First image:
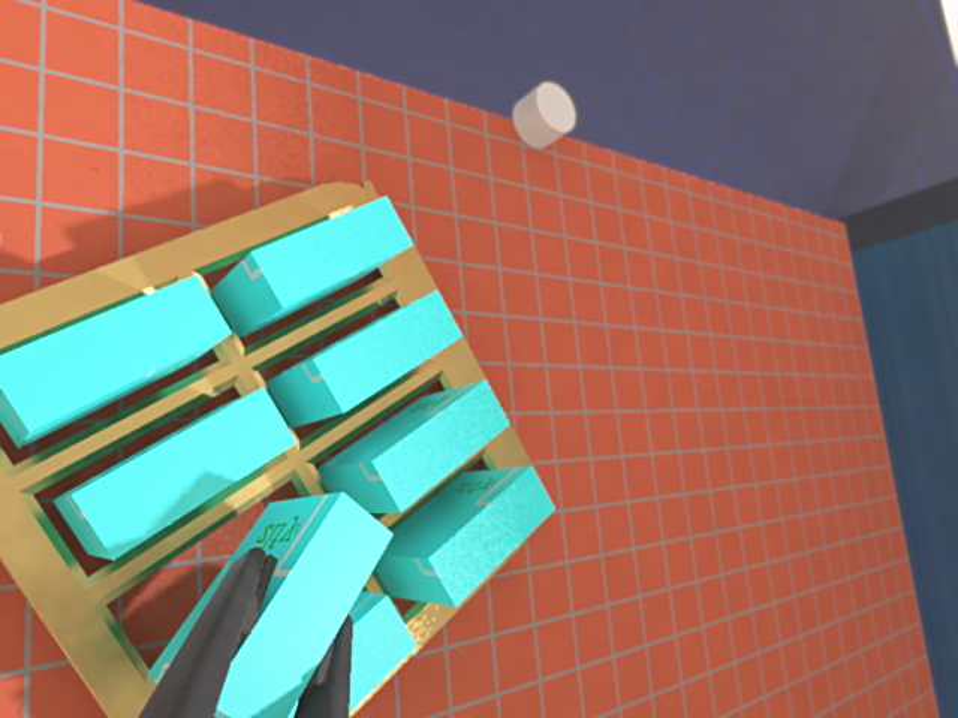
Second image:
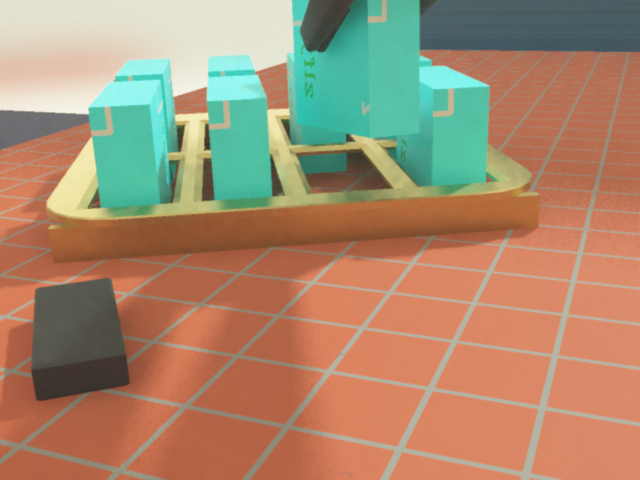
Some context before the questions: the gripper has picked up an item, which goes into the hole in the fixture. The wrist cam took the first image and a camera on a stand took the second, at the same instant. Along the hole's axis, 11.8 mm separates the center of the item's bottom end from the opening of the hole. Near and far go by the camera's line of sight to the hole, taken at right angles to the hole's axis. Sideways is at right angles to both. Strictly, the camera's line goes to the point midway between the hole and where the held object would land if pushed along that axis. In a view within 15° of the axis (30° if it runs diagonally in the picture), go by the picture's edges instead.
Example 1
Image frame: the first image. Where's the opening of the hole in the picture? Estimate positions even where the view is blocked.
(231, 573)
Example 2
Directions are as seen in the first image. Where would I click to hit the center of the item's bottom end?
(238, 600)
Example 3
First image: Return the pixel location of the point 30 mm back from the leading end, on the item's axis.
(297, 606)
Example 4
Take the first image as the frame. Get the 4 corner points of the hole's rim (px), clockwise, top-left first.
(106, 605), (292, 479), (333, 547), (159, 684)
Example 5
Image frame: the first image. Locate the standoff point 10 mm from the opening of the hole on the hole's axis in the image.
(244, 575)
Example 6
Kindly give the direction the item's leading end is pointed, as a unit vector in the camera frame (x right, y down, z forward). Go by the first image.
[-0.64, 0.22, 0.73]
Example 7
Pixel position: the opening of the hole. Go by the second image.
(340, 165)
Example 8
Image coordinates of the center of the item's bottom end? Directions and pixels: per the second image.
(353, 127)
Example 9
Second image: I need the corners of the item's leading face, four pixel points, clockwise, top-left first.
(296, 123), (340, 119), (419, 133), (369, 138)
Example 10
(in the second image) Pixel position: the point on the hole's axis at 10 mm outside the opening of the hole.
(339, 131)
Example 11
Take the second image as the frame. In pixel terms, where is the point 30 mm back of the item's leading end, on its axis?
(351, 16)
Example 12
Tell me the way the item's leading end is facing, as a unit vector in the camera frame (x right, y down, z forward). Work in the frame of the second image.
[0.03, 0.96, 0.26]
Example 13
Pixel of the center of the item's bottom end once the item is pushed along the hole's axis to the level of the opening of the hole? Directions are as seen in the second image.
(354, 168)
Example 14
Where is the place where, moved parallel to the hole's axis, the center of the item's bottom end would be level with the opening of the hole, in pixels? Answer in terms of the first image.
(223, 596)
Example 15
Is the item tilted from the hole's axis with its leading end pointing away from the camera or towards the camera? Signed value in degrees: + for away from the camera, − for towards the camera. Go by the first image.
-3
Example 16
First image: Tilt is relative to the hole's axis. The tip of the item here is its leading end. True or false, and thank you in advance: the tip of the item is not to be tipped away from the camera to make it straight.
False
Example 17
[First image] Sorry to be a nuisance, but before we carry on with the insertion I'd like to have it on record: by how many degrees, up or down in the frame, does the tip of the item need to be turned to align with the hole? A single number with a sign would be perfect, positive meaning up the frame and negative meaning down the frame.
+3°
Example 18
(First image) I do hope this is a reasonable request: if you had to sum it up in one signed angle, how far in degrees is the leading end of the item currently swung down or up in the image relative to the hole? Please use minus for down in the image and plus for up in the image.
-3°
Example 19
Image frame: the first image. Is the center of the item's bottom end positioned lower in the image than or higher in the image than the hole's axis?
lower
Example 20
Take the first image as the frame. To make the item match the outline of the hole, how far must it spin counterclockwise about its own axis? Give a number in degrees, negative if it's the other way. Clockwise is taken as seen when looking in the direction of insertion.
-20
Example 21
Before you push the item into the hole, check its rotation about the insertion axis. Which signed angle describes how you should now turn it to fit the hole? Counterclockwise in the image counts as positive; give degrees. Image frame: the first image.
-20°
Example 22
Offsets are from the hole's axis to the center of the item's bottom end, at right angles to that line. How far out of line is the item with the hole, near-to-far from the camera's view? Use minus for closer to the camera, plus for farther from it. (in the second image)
-3.6 mm
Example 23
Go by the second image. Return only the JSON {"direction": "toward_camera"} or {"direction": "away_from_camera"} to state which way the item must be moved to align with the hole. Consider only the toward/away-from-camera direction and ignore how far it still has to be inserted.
{"direction": "away_from_camera"}
